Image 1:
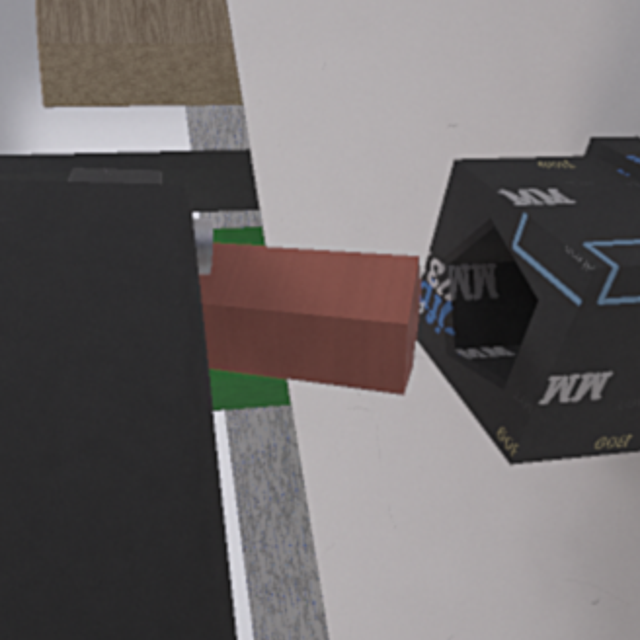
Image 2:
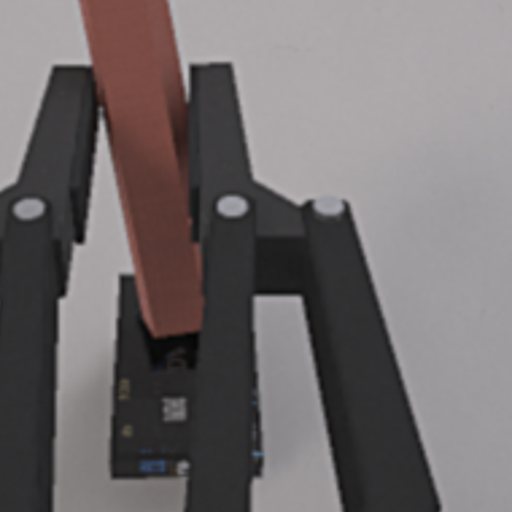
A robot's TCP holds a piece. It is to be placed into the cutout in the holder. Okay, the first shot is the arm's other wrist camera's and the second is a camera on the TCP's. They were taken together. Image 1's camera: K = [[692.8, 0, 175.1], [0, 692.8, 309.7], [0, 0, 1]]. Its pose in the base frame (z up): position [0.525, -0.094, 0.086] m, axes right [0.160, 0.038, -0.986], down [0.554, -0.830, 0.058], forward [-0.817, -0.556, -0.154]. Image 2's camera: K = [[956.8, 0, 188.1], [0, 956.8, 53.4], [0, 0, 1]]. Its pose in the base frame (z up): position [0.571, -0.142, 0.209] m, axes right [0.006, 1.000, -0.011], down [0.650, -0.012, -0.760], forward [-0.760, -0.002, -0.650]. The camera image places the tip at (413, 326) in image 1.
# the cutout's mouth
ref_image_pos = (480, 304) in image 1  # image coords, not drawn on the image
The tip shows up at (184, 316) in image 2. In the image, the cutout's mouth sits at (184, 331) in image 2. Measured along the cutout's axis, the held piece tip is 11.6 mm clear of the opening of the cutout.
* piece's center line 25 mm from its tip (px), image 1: (229, 307)
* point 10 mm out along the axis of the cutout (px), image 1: (411, 309)
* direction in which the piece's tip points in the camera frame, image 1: [0.91, 0.10, -0.39]
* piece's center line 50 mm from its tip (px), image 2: (136, 77)
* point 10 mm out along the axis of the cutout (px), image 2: (183, 304)
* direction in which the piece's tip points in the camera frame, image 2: [0.18, 0.97, 0.15]
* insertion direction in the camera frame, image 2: [0.01, 0.76, 0.65]
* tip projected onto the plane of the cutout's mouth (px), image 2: (185, 348)
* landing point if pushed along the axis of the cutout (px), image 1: (496, 320)
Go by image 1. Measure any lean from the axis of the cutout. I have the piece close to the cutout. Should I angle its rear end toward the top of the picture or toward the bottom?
Bottom
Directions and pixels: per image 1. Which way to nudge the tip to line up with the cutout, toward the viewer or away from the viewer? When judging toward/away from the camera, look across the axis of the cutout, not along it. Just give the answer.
away
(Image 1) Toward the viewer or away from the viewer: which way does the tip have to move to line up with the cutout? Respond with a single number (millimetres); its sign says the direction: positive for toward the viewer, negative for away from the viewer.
-3.2
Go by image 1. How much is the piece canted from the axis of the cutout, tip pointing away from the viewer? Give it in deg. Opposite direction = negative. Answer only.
-32
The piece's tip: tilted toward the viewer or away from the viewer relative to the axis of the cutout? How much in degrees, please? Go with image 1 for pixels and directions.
toward, 32°
